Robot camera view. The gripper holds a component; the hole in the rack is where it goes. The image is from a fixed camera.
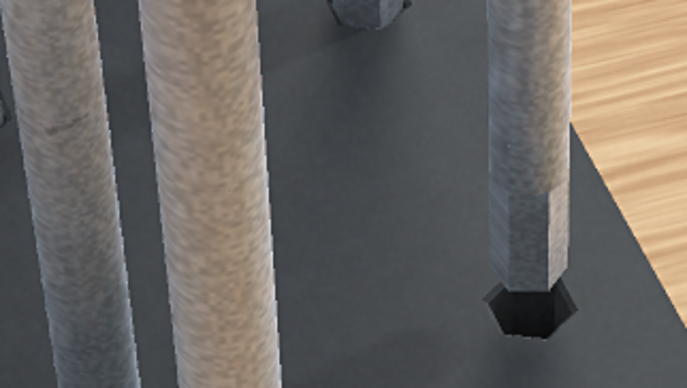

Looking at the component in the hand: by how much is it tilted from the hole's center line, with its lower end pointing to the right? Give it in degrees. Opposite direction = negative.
1
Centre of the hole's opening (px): (530, 304)
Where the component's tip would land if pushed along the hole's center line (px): (527, 304)
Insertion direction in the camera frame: [-0.02, 0.57, 0.82]
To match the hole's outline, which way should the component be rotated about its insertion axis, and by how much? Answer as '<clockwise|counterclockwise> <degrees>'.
clockwise 7
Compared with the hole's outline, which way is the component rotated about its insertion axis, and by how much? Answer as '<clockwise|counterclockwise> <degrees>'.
counterclockwise 7
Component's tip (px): (528, 269)
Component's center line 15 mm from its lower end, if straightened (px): (532, 117)
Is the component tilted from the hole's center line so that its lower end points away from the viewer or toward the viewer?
Toward
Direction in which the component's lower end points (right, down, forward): [0.00, 0.60, 0.80]
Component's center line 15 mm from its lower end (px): (529, 111)
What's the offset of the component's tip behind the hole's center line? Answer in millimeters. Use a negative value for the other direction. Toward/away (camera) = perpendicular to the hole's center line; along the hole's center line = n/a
0
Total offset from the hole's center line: 0 mm
